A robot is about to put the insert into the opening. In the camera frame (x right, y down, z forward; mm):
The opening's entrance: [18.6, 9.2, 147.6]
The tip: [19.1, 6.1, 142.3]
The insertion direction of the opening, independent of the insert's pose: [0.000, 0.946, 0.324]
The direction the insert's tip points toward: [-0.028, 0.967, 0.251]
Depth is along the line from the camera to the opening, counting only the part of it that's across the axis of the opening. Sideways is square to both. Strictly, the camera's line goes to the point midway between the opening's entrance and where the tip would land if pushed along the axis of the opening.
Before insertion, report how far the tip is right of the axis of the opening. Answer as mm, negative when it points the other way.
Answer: +1.1
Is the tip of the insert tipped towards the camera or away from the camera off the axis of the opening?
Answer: Towards
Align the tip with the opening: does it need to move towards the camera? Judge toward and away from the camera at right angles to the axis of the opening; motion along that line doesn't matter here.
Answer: No
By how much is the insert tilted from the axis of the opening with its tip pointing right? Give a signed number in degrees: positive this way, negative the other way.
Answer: -1
